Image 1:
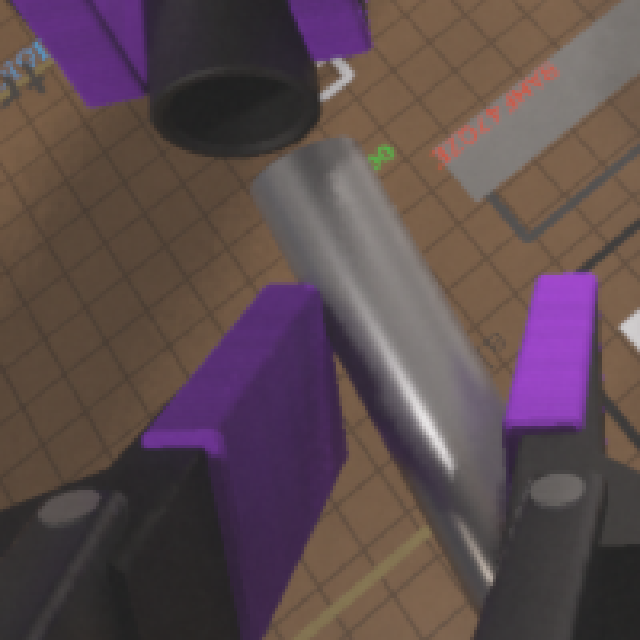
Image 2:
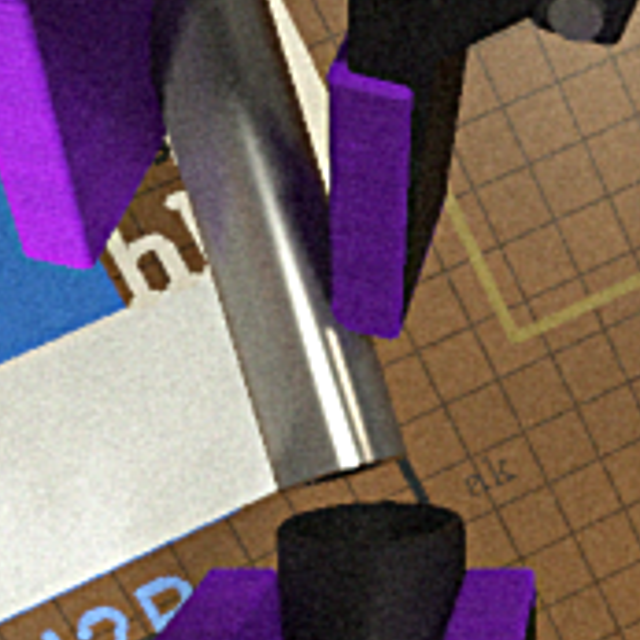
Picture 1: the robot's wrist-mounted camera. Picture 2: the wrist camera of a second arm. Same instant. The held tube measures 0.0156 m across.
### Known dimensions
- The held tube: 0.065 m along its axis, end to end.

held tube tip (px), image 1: (305,169)
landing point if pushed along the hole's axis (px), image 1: (303,149)
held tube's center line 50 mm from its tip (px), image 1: (487,498)
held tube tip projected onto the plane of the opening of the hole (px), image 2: (345,499)

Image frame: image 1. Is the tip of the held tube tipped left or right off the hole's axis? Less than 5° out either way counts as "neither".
left

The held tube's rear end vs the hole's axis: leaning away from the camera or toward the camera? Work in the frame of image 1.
away

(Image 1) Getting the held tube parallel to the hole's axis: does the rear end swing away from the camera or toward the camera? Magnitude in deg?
toward, 9°
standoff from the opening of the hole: 3.2 mm
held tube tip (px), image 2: (344,473)
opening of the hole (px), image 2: (371,521)

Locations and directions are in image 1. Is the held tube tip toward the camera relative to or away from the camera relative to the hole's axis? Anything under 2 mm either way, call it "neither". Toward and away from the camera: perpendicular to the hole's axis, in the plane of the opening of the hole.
away
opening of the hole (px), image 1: (238,116)
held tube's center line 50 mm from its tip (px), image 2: (220,70)
